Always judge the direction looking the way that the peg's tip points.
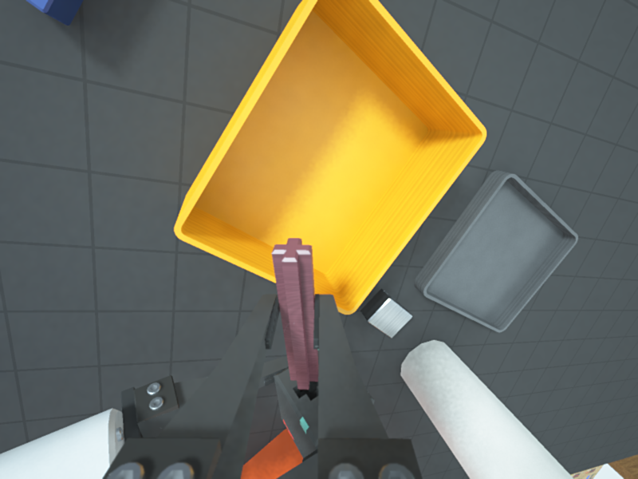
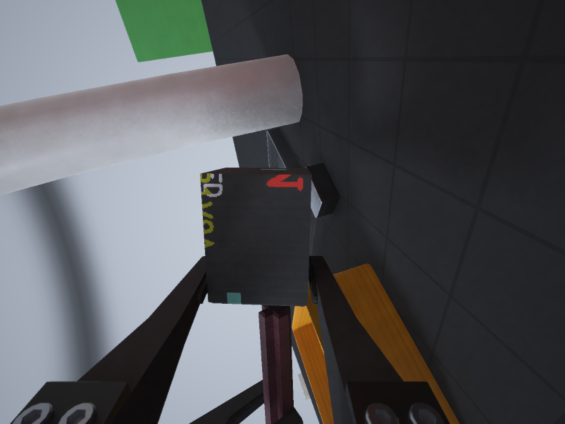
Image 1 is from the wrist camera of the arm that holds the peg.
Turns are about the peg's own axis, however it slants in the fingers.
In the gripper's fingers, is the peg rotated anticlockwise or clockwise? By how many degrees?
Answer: Clockwise, 4°
